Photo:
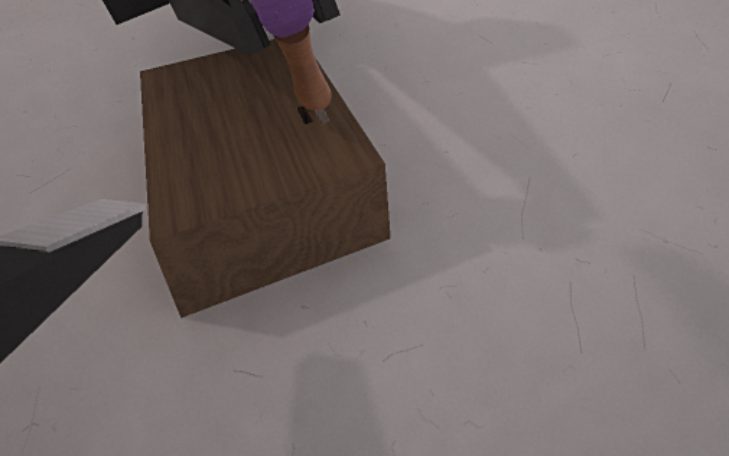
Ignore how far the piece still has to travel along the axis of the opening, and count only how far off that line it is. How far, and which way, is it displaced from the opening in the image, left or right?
4.8 mm right

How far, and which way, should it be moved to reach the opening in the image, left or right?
4.8 mm left

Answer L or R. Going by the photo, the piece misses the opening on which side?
R

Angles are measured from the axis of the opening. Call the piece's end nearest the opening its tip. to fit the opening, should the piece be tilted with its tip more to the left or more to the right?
left

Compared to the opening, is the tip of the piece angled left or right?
Right.

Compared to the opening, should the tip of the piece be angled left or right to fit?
Left.

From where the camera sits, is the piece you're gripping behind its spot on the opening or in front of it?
In front

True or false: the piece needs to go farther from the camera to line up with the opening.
True

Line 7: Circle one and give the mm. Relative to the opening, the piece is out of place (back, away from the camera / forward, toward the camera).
Forward, toward the camera, 5.6 mm

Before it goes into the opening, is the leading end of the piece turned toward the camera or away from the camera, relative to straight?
away

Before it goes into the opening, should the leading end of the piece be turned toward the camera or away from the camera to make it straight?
toward

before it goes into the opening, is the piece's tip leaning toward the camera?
no
